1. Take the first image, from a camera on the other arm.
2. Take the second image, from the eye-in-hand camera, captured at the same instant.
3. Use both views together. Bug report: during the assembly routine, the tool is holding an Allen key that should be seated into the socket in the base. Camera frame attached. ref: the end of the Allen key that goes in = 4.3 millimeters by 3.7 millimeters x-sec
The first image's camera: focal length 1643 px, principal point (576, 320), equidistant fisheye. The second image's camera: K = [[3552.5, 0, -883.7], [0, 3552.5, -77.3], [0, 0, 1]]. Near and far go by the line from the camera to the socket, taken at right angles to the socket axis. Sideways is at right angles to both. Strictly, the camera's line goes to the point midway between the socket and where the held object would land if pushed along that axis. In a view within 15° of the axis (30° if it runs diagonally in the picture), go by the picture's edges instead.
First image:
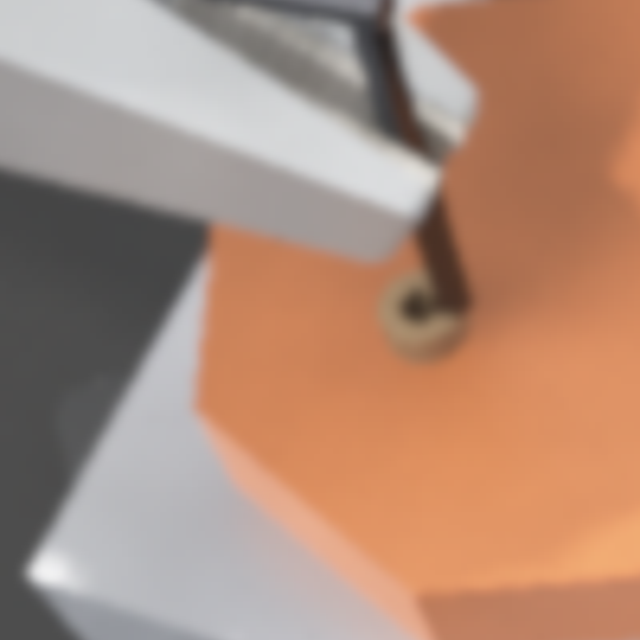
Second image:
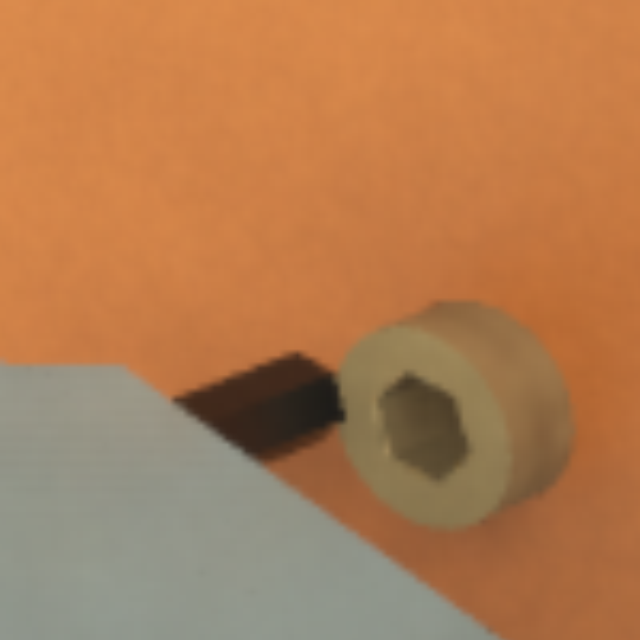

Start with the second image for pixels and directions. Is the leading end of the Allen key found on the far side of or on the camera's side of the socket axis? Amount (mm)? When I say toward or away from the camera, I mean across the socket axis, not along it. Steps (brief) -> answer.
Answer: The second image: tip at (312, 395), socket at (420, 428)
The first image: tip at (455, 303), socket at (420, 305)
Let g be the gap along the axis, d the offset away from the second image's camera, and s the offset downward in the second image
s ≈ -3.2 mm
In the second image it looks 3.5 mm out along the axis: 0.69 g + 0.73 d + 0.01 s = 3.5
In the first image it looks 3.6 mm across the axis (right is positive): 0.99 d - 0.15 s = 3.6
Solving: g = 1.8 mm, d = 3.2 mm
=> 3.2 mm to the far side
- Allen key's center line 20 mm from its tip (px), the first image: (419, 186)
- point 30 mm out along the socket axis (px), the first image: (362, 117)
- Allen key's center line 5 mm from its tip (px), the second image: (239, 424)
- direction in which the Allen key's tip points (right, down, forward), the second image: [0.84, -0.19, 0.51]
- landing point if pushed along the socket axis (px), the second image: (340, 383)
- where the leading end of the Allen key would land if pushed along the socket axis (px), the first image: (458, 314)
